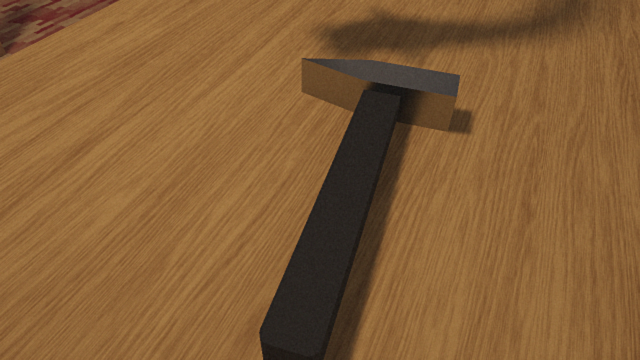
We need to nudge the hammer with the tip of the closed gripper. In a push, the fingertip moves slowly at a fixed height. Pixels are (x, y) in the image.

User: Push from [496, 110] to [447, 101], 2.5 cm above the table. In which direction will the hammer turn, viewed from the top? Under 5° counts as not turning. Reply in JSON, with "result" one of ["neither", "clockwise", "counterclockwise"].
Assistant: {"result": "neither"}
